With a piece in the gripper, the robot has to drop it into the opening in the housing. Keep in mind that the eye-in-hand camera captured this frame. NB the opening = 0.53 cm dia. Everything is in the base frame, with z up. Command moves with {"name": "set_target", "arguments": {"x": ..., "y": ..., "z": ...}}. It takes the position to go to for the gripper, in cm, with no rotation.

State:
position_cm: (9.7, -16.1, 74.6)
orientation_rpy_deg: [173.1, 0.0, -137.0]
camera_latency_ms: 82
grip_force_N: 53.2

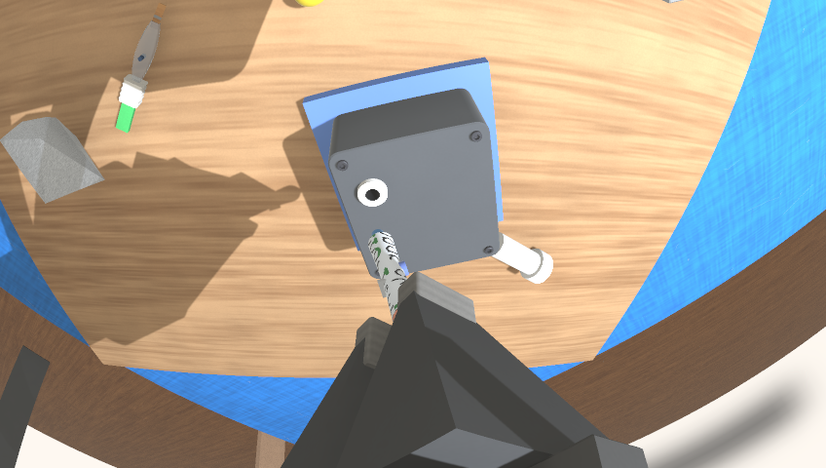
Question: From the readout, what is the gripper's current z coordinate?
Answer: 74.6
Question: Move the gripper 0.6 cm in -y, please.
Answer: {"name": "set_target", "arguments": {"x": 9.7, "y": -16.7, "z": 74.6}}
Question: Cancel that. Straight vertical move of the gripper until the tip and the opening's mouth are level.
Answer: {"name": "set_target", "arguments": {"x": 9.7, "y": -16.1, "z": 72.6}}
